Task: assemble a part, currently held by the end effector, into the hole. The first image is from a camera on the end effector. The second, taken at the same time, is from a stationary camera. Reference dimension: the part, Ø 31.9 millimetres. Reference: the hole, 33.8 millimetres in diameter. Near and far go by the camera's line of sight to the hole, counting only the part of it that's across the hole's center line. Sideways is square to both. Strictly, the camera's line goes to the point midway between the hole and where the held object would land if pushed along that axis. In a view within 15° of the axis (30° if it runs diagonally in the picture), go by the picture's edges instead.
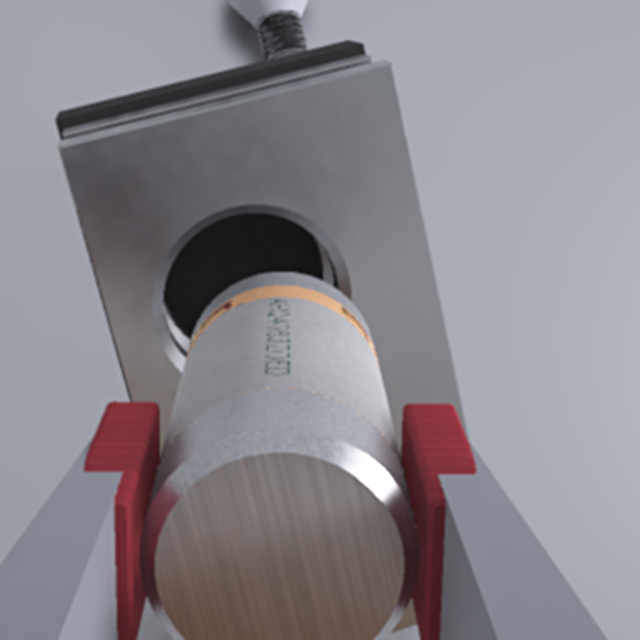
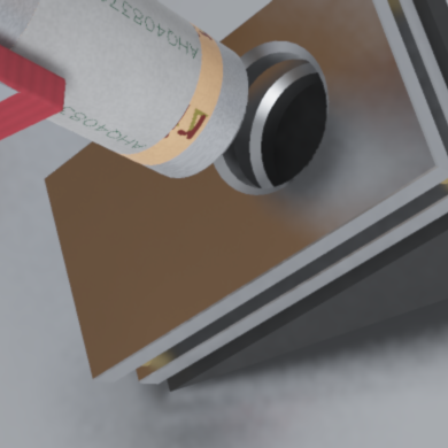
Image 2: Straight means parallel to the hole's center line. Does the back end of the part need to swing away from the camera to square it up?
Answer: No
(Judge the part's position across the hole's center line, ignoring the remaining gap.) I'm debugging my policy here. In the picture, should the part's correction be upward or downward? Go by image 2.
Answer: Upward
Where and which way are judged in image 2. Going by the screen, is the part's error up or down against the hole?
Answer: The error is down on the screen.
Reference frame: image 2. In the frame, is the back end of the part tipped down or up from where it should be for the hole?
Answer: up
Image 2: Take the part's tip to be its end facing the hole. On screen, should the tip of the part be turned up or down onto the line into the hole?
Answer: up
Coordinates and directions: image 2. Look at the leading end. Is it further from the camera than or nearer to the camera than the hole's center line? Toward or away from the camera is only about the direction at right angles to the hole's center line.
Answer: further
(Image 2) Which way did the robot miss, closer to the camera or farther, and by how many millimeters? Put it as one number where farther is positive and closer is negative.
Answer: +2.4 mm
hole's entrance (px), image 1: (253,302)
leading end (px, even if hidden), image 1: (281,357)
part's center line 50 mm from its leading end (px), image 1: (280,502)
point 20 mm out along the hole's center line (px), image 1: (269,338)
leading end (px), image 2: (201,115)
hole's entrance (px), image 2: (265,117)
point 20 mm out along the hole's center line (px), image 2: (205,93)
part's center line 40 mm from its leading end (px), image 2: (48,27)
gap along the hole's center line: 16.7 mm
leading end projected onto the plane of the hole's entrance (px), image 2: (251,134)
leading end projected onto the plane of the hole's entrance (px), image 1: (267,326)
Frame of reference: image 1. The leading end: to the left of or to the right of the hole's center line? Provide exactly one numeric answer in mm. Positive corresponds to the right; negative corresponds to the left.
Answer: +0.6
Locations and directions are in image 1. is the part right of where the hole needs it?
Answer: yes
